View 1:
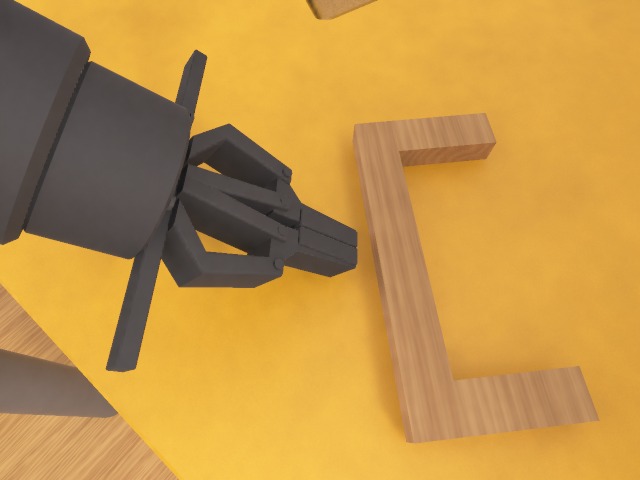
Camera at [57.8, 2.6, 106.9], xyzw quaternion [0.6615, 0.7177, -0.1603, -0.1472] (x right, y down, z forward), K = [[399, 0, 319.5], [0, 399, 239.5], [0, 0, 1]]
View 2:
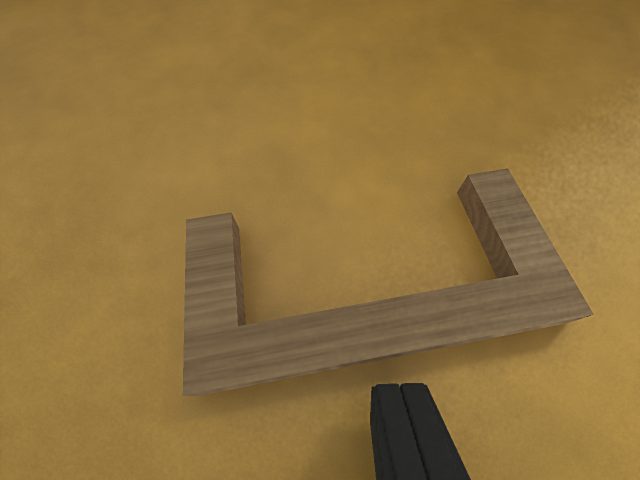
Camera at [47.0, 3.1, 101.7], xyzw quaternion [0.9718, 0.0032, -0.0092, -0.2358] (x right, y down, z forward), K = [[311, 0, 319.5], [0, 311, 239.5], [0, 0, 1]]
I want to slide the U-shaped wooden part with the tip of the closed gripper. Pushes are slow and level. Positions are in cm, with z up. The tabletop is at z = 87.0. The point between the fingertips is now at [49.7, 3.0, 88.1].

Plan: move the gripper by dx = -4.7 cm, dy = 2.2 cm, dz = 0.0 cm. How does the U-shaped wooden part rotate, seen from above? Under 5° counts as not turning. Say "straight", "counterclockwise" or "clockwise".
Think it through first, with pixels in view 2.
The push goes from [397, 404] to [278, 343].
In view 2, it goes mostly left.
The center of mass is at [377, 294].
The push's line passes below the center of mass.
Pushing left, below the center of mass, turns it clockwise.
Answer: clockwise

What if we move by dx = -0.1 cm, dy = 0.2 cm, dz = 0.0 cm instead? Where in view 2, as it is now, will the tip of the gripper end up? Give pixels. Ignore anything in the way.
[393, 397]
